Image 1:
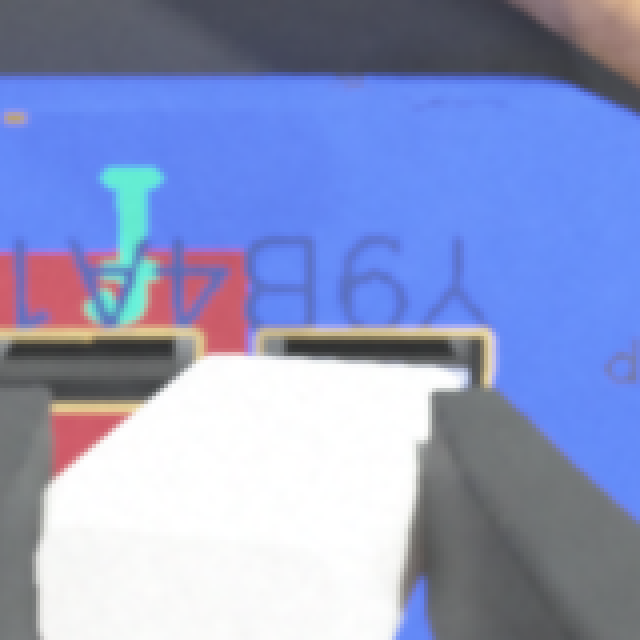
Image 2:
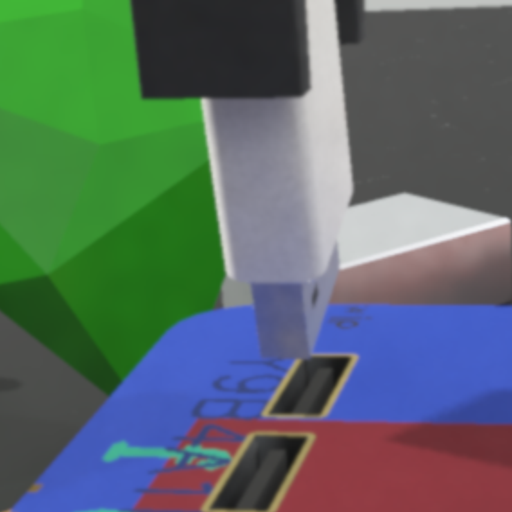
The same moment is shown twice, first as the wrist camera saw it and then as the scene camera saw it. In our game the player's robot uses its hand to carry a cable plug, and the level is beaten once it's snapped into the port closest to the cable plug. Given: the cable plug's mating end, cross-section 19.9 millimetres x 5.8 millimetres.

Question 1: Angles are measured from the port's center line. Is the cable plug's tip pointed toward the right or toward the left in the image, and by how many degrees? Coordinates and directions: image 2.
Toward the right, 3°
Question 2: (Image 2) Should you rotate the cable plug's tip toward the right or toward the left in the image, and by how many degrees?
Toward the left, 3°
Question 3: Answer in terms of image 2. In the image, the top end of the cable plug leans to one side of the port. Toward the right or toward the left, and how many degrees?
Toward the left, 3°
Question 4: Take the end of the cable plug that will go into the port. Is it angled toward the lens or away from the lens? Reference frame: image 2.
Away from the lens
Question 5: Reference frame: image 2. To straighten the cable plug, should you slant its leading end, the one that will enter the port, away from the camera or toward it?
toward
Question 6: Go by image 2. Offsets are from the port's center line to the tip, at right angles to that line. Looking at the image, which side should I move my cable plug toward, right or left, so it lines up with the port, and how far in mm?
Right, 0.7 mm
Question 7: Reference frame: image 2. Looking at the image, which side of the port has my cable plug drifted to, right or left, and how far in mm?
Left, 0.7 mm
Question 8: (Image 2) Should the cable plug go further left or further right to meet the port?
right
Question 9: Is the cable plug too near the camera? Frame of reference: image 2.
Yes
